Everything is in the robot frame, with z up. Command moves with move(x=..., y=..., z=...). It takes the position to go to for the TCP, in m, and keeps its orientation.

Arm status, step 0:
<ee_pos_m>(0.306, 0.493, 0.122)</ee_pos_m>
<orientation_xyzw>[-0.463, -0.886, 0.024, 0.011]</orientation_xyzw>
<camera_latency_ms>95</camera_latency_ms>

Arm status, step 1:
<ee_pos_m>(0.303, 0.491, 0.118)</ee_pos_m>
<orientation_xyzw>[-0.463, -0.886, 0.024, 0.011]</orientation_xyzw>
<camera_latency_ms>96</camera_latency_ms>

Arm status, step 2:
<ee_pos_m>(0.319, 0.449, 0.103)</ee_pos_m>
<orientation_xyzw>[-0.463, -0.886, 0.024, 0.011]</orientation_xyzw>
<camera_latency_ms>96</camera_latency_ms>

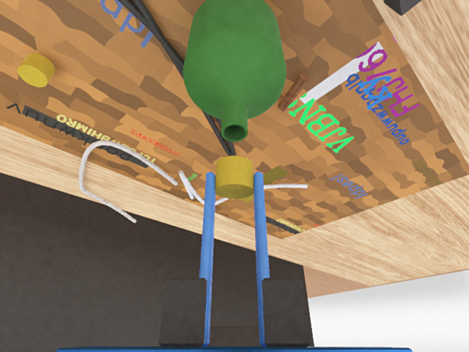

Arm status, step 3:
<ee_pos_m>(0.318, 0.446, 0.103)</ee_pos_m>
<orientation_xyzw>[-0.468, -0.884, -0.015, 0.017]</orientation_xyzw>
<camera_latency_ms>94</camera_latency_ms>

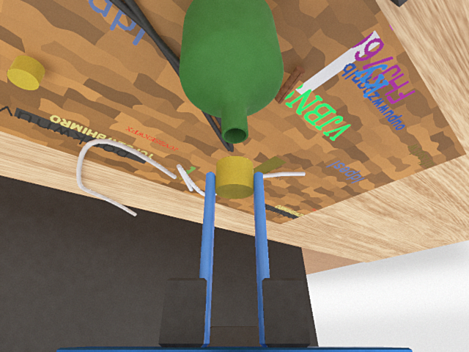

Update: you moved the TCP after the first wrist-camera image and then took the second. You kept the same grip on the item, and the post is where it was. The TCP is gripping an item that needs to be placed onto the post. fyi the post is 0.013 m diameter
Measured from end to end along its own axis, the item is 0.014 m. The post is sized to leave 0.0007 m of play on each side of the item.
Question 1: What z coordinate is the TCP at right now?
0.103 m
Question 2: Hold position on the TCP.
move(x=0.318, y=0.446, z=0.103)
